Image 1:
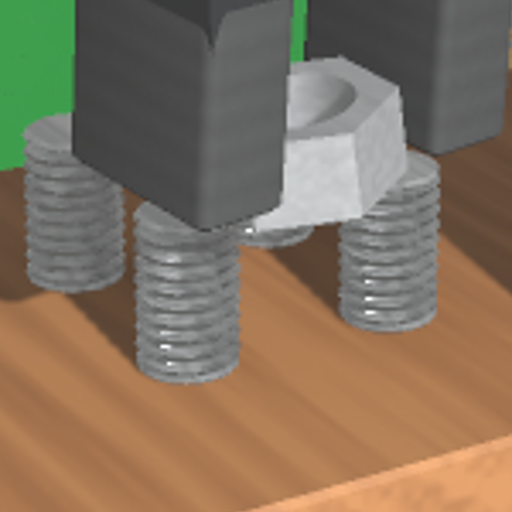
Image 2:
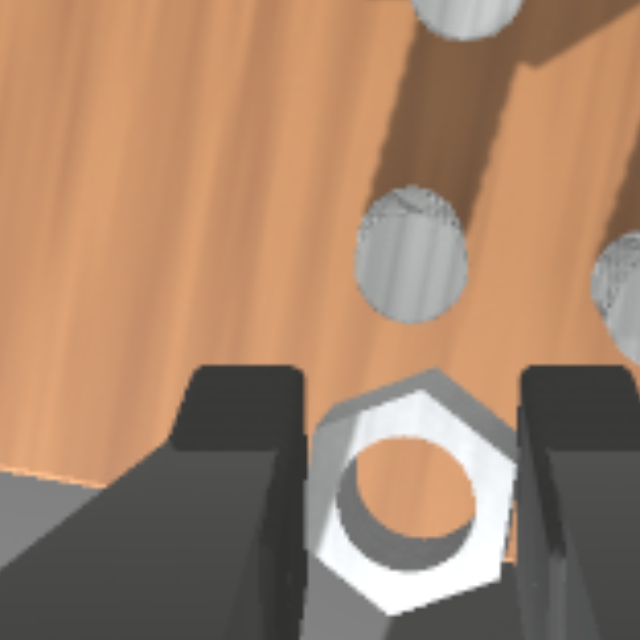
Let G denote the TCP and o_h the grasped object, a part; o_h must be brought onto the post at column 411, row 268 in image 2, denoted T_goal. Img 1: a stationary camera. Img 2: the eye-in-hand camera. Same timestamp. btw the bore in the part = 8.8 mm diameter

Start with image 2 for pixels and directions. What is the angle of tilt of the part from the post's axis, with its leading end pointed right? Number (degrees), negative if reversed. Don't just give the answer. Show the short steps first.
Leading end at [421, 474]
10 mm back along its center line: [398, 519]
If it were straight, that would be at [422, 521]
The difference has a component of 24.7 px left
At about 16.51 px/mm, that's 24.7 / 16.51 = 1.5 mm
Its rear end leans asin(1.5 / 10) = 9° that way, so its leading end points right
Answer: 9
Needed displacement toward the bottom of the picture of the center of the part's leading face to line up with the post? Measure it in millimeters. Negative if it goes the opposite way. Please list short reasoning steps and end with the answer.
Leading end at [421, 474], post at [411, 268]
Gap along the axis ≈ 5.5 mm
Pushed straight on, it lands at [420, 451]
Its miss has a component of 182.5 px toward the bottom of the picture
Scale that way ≈ 14.33 px/mm
Offset = 182.5 / 14.33 = 12.7 mm
Answer: -12.7
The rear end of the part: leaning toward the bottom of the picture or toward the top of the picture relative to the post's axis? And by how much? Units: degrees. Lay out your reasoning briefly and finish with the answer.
Leading end at [421, 474]
10 mm back along its center line: [398, 519]
If it were straight, that would be at [422, 521]
The difference has a component of 0.9 px toward the top of the picture
At about 15.92 px/mm, that's 0.9 / 15.92 = 0.1 mm
Its rear end leans asin(0.1 / 10) = 1° that way, so its leading end points toward the bottom of the picture
Answer: up, 1°
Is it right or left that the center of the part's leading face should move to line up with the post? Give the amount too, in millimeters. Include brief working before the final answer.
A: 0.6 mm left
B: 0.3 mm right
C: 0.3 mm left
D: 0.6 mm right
Leading end at [421, 474], post at [411, 268]
Gap along the axis ≈ 5.5 mm
Pushed straight on, it lands at [420, 451]
Its miss has a component of 9.1 px right
Scale that way ≈ 14.66 px/mm
Offset = 9.1 / 14.66 = 0.6 mm
Answer: A
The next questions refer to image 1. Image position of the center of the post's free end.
[187, 209]
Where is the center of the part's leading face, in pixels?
[305, 186]
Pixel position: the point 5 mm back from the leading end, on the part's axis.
[297, 123]
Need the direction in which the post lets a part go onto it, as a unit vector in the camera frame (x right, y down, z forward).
[-0.04, 0.96, 0.29]
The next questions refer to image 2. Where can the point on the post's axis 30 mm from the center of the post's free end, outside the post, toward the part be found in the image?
[413, 370]
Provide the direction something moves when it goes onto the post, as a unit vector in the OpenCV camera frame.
[0.00, -0.15, 0.99]
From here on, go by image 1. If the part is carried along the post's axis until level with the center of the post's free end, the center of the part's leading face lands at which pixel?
[305, 258]
